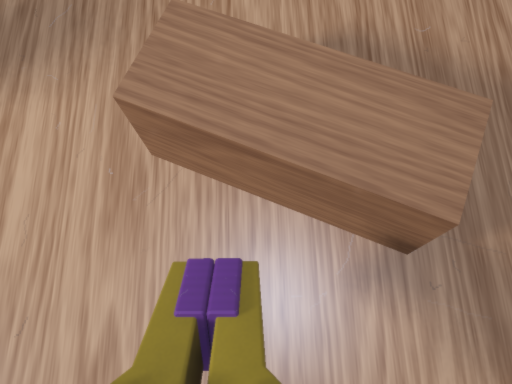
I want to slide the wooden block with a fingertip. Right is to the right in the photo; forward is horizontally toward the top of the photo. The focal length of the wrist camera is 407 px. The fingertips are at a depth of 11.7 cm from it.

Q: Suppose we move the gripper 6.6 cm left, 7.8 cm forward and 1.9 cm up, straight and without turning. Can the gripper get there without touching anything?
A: Yes
